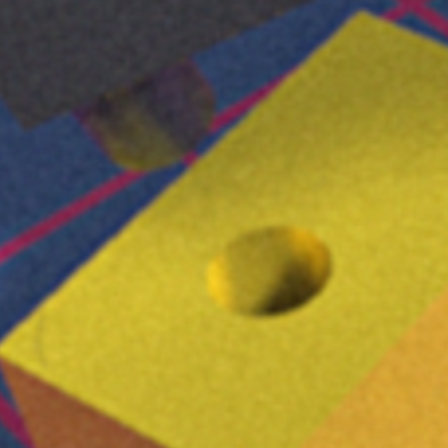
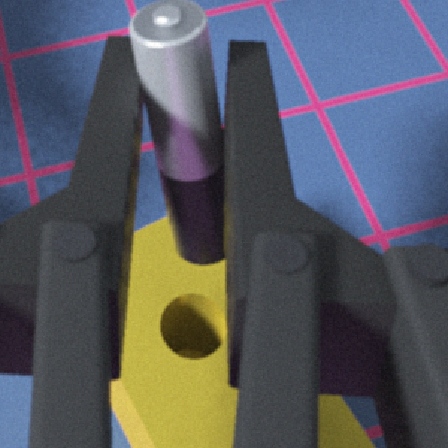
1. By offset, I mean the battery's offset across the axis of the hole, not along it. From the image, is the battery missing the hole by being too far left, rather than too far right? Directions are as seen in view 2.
No
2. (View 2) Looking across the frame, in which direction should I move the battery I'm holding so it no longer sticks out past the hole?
To the left.
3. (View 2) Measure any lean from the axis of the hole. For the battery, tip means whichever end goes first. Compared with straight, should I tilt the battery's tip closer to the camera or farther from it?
Farther from the camera.
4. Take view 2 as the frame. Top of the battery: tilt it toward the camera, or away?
Toward
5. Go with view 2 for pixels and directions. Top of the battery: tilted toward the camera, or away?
Away
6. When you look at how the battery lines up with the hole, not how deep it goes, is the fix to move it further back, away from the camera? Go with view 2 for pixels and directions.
No
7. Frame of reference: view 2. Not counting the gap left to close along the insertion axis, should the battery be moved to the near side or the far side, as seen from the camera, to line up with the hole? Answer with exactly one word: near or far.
near
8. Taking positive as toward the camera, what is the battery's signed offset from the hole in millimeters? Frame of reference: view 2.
-5.7 mm
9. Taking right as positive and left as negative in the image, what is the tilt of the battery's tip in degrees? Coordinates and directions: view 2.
9.0°
